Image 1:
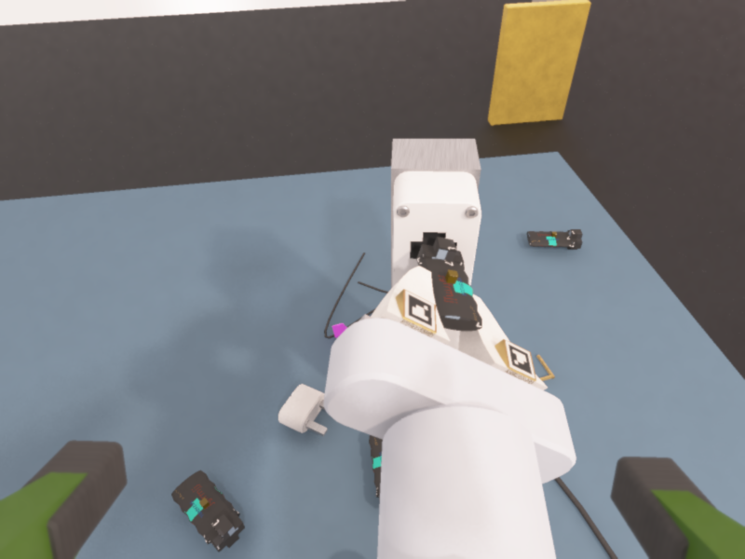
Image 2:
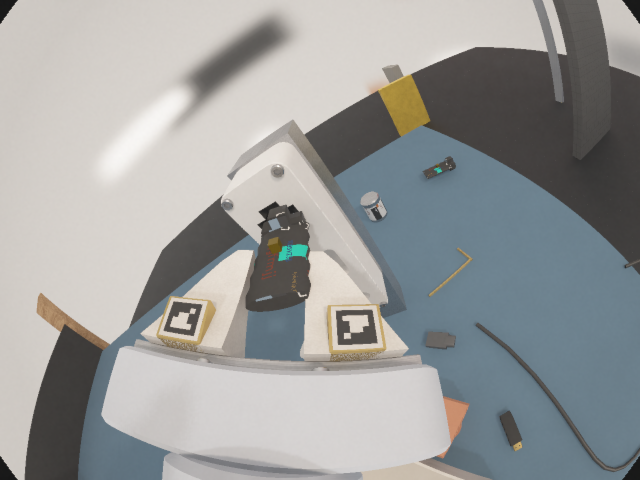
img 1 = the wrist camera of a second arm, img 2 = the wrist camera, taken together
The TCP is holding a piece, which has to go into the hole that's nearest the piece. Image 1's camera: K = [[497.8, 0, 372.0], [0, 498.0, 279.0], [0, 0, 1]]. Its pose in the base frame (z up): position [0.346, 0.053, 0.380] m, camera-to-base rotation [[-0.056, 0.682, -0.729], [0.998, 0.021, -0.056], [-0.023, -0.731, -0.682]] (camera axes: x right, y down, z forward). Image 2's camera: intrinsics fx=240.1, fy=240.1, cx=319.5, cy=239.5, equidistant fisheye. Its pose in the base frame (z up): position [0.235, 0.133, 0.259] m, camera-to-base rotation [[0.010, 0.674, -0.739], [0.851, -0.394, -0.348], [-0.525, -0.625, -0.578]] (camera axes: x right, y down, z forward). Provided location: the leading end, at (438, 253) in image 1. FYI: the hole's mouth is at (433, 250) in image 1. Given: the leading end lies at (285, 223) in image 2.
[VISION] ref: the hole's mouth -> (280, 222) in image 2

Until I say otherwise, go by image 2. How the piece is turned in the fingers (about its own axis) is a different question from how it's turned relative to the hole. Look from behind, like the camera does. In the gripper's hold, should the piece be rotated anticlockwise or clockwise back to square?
It should be rotated clockwise by 19 degrees.
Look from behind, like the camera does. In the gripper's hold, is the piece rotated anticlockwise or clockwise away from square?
It's rotated anticlockwise by 19 degrees.
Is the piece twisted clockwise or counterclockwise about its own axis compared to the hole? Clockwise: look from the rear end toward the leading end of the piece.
clockwise
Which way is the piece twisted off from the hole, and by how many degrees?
Clockwise, 15°
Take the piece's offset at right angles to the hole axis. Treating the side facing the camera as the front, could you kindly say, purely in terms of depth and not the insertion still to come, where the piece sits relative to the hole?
In front of it
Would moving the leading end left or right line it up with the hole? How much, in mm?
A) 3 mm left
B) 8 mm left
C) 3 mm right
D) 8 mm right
A
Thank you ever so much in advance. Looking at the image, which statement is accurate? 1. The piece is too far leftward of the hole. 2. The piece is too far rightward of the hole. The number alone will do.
2
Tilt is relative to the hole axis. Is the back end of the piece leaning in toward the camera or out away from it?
toward
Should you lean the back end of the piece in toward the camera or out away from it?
away
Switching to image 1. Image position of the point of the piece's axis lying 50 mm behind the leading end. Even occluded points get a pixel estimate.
(453, 312)
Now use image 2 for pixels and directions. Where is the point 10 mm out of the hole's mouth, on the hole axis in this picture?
(278, 233)
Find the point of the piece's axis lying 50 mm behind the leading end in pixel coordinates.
(277, 287)
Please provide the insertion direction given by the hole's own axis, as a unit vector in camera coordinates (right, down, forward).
[-0.01, -0.67, 0.74]
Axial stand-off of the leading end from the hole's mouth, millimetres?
2 mm
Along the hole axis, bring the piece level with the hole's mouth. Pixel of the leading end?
(286, 221)
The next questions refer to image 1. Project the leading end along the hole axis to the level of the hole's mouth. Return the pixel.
(438, 251)
